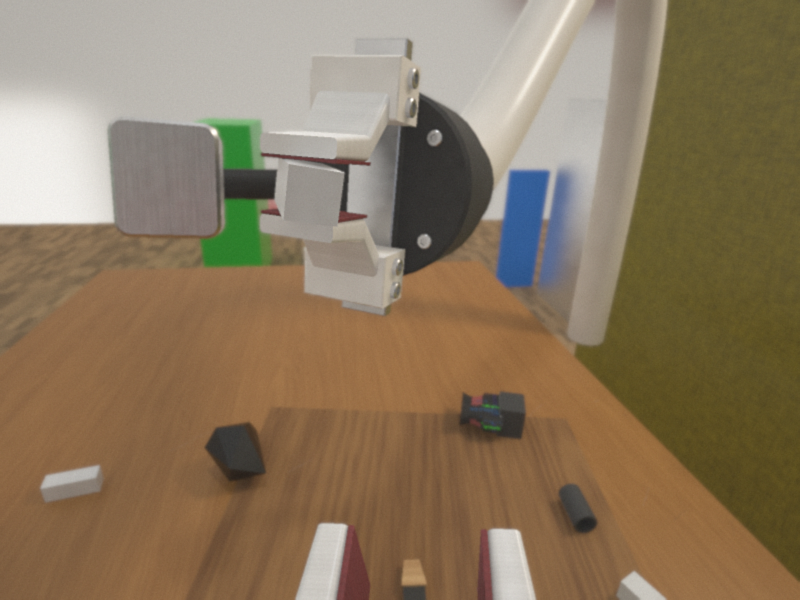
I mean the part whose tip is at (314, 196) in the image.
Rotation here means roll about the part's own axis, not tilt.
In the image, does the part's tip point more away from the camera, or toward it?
toward
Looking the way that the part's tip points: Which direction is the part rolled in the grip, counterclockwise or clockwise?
counterclockwise
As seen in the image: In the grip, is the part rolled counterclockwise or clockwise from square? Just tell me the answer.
clockwise
